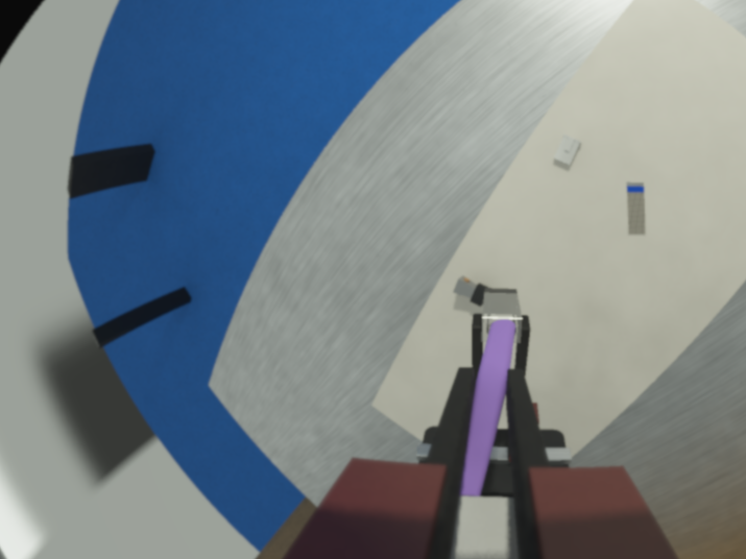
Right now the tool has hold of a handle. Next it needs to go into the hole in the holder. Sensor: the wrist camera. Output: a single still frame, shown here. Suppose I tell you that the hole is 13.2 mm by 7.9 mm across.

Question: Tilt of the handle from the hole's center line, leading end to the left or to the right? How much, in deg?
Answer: right, 6 degrees

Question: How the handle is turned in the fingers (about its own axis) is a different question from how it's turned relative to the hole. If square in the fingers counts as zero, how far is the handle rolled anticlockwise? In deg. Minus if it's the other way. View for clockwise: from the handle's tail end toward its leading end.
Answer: 8

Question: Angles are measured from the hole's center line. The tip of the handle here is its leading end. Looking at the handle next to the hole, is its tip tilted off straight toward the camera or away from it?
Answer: Its tip is tilted off toward the camera.

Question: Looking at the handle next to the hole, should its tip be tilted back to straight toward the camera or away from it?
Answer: Its tip should be tilted back away from the camera.

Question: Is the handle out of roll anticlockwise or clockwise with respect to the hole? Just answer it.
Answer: anticlockwise

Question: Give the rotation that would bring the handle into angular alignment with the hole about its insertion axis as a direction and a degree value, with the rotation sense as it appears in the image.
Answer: clockwise 8 deg

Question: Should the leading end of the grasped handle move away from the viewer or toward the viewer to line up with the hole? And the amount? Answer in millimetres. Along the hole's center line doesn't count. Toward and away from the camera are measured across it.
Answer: away, 4.0 mm

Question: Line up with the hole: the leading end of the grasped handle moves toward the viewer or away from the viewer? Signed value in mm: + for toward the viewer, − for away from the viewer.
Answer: -4.0

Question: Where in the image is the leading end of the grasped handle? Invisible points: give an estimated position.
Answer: x=503, y=322

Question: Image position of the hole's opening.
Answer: x=501, y=330

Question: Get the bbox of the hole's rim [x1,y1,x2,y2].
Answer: [486, 322, 516, 339]

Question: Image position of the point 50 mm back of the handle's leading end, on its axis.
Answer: x=489, y=394

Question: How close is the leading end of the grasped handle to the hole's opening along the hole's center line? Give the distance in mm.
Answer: 0.5 mm

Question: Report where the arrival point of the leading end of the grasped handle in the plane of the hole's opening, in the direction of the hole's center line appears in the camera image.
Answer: x=503, y=322

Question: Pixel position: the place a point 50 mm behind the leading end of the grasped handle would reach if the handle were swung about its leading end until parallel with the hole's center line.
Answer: x=506, y=384
